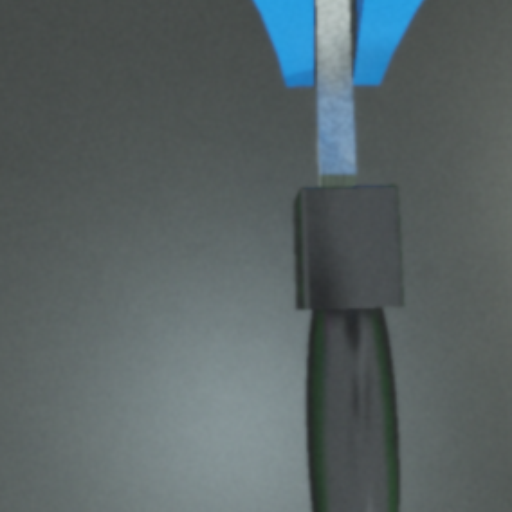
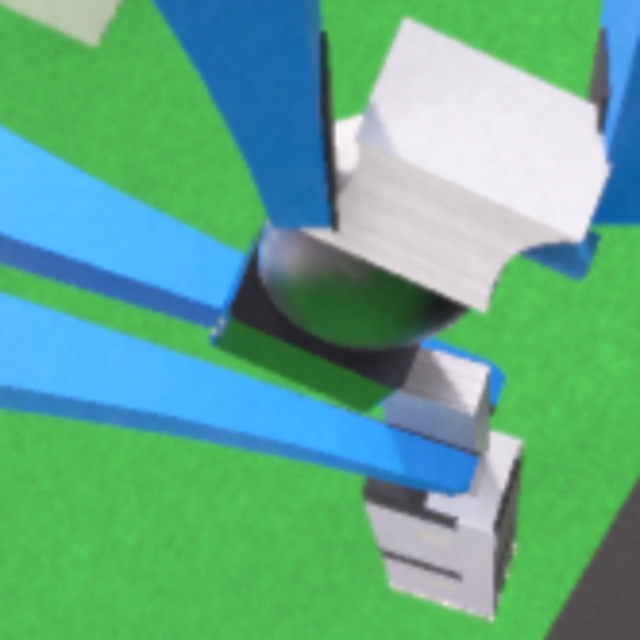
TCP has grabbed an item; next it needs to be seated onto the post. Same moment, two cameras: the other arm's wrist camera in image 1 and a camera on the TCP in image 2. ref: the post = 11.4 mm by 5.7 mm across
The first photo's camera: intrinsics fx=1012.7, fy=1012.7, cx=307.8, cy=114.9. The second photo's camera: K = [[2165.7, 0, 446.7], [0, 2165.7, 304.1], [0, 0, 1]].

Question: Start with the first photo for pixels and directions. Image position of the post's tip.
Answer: [337, 187]
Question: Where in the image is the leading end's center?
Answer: [342, 193]
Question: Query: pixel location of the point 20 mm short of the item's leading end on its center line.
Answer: [348, 332]
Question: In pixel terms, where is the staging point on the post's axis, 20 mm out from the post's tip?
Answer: [341, 308]
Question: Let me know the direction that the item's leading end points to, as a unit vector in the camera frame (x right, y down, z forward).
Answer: [-0.03, -0.98, 0.19]
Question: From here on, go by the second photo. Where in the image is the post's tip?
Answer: [433, 376]
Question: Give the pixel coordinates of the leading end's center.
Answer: [312, 323]
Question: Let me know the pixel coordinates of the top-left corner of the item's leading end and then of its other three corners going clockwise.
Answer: [255, 230], [416, 302], [369, 415], [205, 344]
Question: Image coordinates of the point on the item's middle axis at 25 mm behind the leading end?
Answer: [354, 277]
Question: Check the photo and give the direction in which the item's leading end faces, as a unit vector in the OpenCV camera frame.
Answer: [-0.23, 0.19, 0.96]
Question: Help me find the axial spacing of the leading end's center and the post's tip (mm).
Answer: 6.5
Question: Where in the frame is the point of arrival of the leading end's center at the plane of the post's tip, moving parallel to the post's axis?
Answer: [316, 337]
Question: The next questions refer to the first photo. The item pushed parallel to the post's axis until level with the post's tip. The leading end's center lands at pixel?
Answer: [341, 153]
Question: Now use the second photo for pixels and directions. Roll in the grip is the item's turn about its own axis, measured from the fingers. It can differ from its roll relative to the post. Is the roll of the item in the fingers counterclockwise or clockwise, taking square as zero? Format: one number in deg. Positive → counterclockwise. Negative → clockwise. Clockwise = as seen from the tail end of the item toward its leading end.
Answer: -22.8
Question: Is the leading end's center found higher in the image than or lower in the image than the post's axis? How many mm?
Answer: 4.5 mm higher
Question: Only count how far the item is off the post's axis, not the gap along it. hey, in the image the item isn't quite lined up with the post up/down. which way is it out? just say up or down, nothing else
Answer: up
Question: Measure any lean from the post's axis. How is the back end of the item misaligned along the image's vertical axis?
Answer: Tilted down
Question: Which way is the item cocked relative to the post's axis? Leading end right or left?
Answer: Left
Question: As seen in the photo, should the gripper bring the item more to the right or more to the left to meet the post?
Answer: It should bring it more to the right.
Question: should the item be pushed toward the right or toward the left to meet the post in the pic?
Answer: toward the right
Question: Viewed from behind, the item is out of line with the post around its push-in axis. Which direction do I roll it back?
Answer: Counterclockwise
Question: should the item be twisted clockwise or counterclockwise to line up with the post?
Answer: counterclockwise
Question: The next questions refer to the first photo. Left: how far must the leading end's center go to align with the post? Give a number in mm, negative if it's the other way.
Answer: +0.8
